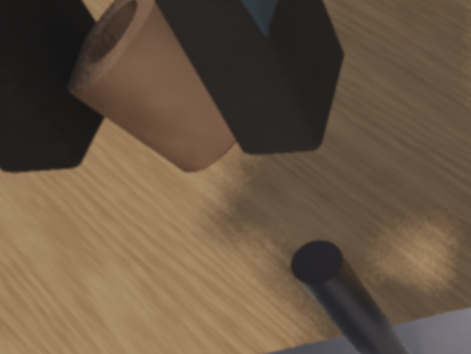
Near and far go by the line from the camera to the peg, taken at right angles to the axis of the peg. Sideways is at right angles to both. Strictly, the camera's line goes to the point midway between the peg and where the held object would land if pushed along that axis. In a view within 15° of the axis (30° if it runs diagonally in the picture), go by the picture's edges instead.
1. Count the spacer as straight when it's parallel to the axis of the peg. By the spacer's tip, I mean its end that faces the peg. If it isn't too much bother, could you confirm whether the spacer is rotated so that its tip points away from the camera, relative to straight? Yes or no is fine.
No
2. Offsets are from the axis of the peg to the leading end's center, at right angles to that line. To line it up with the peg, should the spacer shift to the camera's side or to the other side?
the camera's side
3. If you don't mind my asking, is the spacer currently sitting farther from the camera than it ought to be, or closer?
farther
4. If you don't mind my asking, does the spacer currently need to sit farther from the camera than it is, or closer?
closer
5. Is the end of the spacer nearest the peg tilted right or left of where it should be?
right
